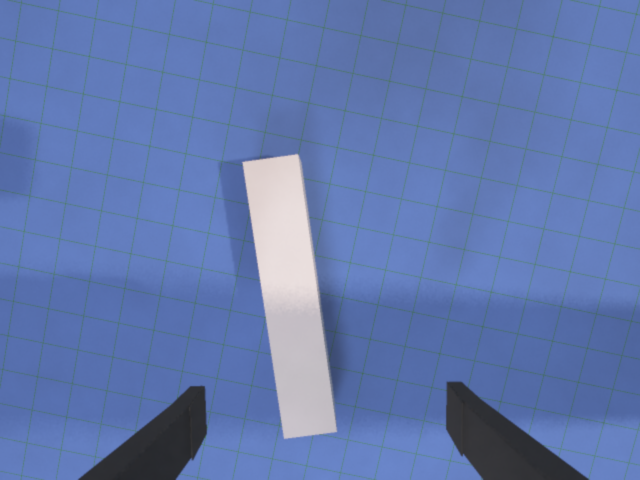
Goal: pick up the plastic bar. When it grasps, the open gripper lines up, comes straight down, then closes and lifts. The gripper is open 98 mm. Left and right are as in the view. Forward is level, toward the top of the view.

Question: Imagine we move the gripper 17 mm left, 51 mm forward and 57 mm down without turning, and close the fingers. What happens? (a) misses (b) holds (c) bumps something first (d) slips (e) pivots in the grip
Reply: b

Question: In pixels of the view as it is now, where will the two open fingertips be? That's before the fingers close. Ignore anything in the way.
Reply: (204, 266) and (383, 263)

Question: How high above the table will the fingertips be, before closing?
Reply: 7 mm

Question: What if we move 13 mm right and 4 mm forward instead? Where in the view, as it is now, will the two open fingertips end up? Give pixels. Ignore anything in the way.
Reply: (238, 401) and (478, 397)

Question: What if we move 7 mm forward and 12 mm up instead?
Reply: (196, 408) and (455, 403)

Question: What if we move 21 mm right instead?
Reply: (258, 409) and (498, 405)

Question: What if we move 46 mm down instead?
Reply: (232, 365) and (418, 362)
